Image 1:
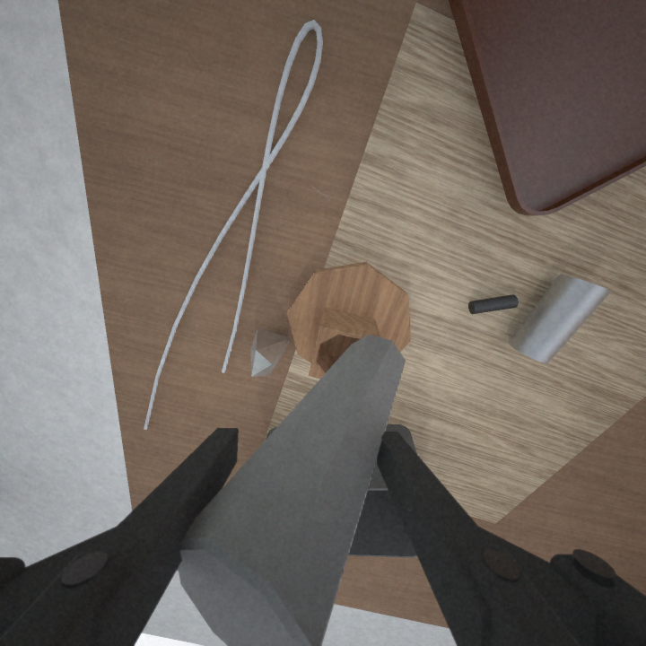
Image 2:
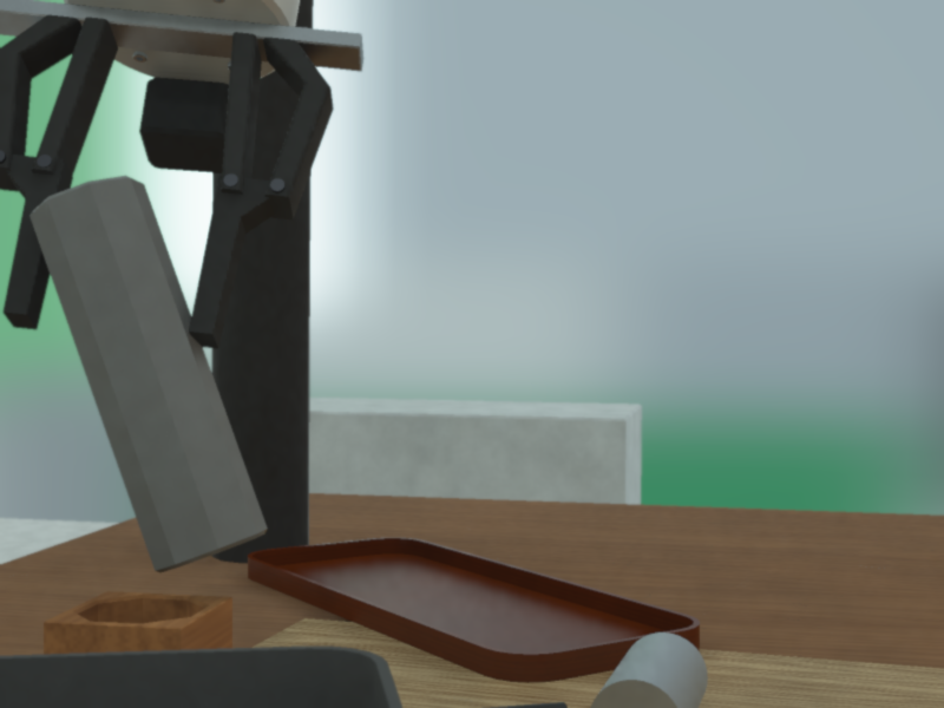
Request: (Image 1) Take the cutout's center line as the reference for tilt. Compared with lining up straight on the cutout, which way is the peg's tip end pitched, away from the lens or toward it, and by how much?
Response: Away from the lens, 9°
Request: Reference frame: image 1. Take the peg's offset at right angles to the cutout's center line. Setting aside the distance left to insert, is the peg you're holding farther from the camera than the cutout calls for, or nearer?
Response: Nearer
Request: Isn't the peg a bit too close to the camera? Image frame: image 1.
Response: Yes
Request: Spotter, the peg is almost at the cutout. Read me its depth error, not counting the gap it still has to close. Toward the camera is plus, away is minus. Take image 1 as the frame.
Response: +6.4 mm
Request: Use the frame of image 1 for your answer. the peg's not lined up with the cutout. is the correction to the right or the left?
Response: to the left
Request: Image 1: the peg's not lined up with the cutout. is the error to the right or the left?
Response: to the right
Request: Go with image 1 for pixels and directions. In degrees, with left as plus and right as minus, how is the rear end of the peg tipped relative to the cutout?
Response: +19°
